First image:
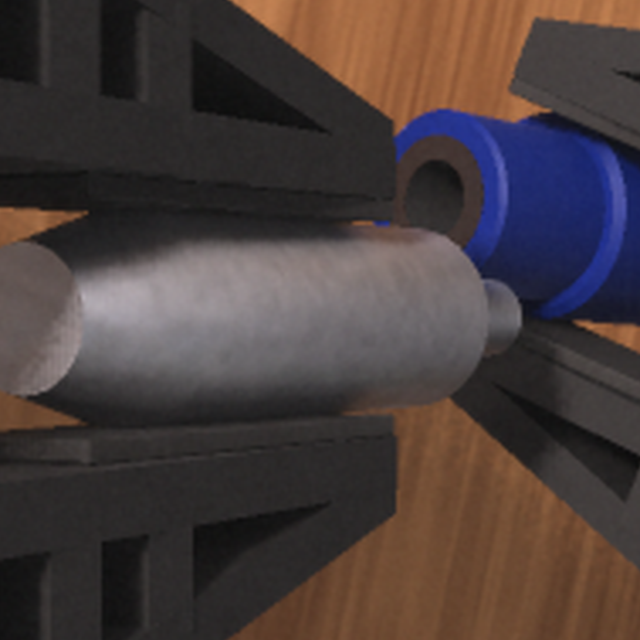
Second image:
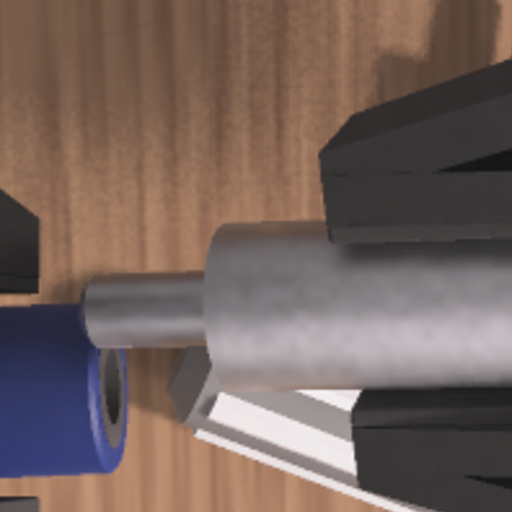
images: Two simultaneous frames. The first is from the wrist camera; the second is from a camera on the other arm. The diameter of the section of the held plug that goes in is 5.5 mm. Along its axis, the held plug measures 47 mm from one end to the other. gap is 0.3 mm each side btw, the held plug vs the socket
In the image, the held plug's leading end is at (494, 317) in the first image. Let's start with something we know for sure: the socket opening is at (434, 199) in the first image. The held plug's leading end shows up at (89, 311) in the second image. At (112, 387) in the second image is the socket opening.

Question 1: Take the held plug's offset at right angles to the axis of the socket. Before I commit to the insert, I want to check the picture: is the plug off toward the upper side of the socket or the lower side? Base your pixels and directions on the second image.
It's off toward the upper side in the picture.
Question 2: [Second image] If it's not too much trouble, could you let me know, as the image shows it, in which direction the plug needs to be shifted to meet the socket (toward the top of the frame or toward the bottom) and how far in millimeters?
Toward the bottom of the frame, 5.9 mm
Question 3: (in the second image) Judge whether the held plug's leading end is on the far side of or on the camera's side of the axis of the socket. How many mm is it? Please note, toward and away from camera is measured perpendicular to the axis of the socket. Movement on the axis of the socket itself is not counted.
camera's side, 9.6 mm
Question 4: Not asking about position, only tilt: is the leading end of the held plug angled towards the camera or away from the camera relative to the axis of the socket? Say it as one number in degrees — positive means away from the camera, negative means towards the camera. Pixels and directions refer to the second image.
11.1
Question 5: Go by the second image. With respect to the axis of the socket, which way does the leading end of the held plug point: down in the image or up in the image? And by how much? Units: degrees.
up, 1.1°
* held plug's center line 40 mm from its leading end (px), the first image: (115, 318)
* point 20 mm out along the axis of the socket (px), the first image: (227, 169)
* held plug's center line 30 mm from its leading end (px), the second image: (488, 300)
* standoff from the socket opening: 0.5 mm
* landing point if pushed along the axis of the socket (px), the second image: (82, 311)
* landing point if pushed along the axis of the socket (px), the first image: (499, 317)
